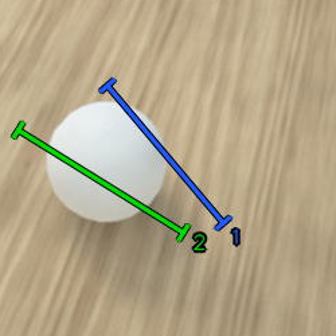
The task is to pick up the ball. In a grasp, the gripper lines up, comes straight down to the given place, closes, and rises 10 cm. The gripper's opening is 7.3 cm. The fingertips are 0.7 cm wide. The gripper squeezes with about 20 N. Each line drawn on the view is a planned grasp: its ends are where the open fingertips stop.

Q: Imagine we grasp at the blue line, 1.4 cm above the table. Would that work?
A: No.
